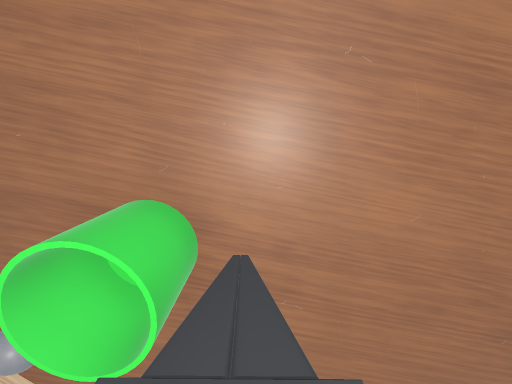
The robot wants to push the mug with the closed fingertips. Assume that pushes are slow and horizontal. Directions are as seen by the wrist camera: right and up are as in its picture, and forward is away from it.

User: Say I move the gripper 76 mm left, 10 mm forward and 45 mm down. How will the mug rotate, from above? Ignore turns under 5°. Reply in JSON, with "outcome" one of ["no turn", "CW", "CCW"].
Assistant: {"outcome": "CW"}

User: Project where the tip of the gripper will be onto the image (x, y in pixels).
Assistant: (122, 330)

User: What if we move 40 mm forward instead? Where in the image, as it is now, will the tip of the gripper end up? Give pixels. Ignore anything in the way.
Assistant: (244, 248)

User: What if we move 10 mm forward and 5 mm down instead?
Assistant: (242, 267)

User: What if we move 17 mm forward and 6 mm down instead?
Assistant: (242, 265)

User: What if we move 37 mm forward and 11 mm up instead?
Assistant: (244, 234)
